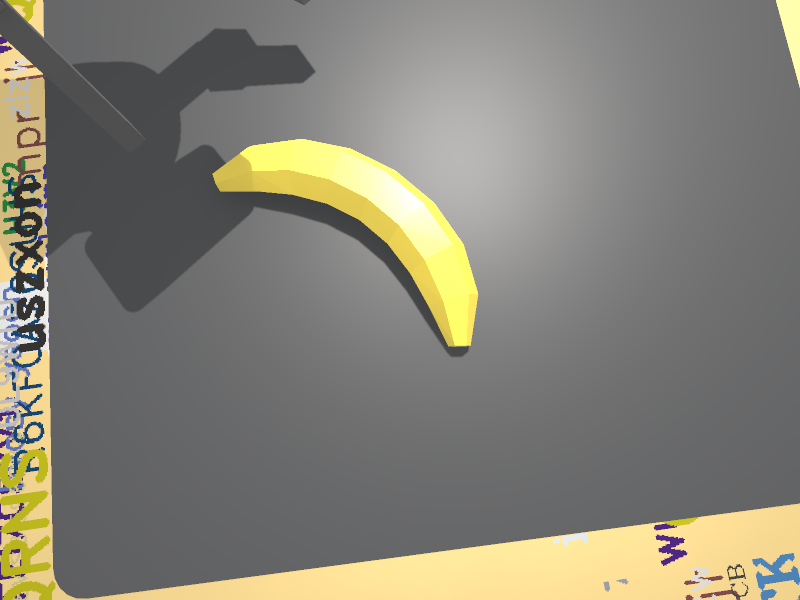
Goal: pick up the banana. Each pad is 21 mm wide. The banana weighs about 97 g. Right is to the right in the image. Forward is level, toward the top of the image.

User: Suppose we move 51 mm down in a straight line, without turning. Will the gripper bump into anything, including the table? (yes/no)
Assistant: yes
